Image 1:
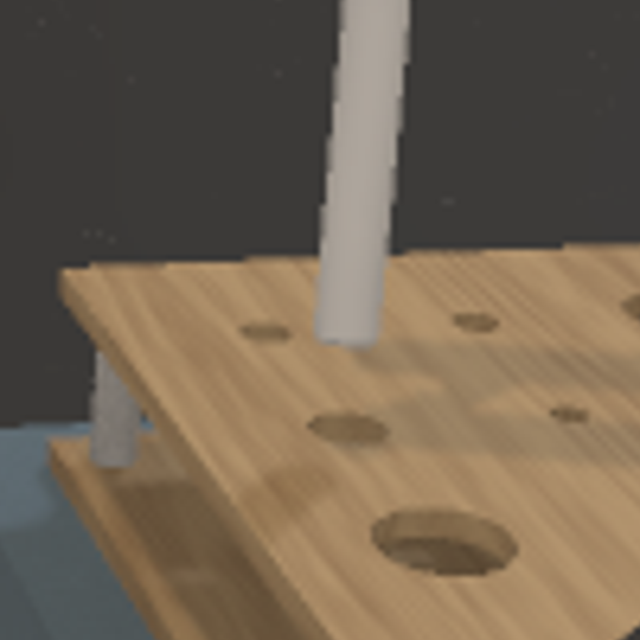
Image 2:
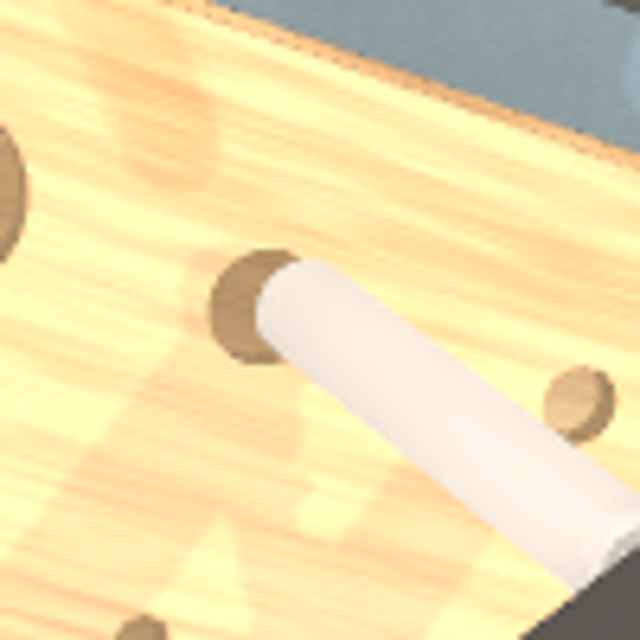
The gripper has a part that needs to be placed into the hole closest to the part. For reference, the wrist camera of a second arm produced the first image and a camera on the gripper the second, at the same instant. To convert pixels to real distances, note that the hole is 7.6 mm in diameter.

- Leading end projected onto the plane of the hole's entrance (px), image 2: (247, 264)
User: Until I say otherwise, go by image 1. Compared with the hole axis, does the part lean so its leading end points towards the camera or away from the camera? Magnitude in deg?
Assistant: 15.4 deg towards
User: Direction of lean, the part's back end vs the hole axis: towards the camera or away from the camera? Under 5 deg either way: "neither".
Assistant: Away
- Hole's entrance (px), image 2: (266, 307)
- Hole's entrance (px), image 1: (348, 429)
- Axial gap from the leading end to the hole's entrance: 10 mm
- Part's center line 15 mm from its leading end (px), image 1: (360, 180)
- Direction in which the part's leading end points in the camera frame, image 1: [-0.09, 0.99, 0.07]
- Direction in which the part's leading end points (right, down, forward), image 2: [-0.52, -0.34, 0.79]
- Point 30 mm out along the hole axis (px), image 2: (434, 442)
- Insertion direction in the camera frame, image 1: [-0.12, 0.94, 0.33]
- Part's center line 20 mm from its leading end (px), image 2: (476, 442)
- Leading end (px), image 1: (345, 344)
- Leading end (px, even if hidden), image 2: (295, 301)
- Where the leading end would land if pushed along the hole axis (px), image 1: (334, 440)
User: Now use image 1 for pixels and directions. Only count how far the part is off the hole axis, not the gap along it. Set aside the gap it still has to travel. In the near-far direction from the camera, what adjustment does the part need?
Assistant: Move it farther from the camera.
